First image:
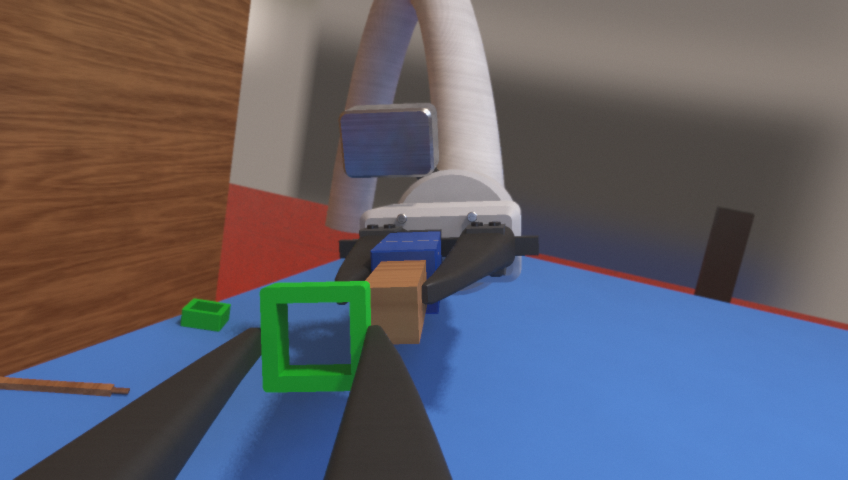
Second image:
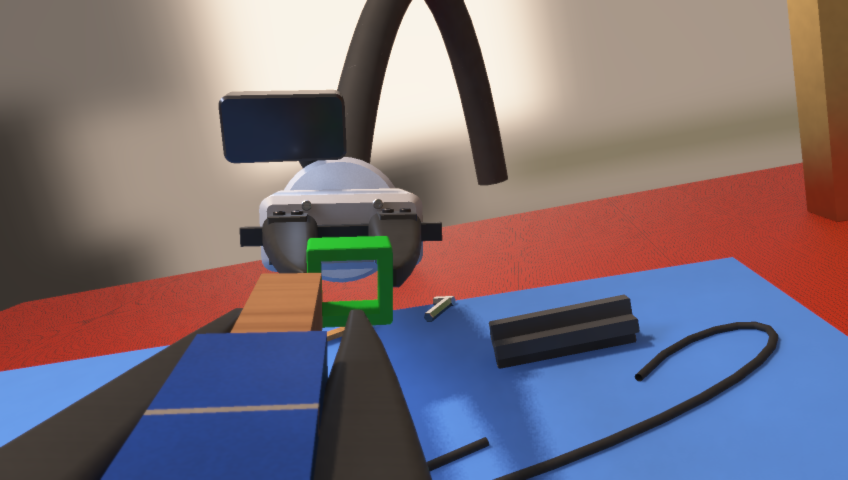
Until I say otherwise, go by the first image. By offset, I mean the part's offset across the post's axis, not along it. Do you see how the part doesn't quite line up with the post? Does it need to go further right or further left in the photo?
It needs to go further right.
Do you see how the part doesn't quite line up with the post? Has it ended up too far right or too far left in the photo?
It's ended up too far left.
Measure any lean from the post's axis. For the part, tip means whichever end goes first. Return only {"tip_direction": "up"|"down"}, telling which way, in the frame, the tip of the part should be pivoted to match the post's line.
{"tip_direction": "up"}
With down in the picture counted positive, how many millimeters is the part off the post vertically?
1.0 mm
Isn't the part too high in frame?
No
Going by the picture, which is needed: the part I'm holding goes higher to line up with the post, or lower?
higher
